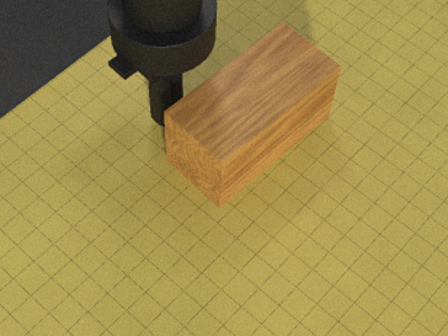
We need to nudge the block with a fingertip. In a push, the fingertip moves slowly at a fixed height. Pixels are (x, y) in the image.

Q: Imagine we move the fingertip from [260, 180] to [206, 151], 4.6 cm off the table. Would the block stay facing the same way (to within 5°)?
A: No.
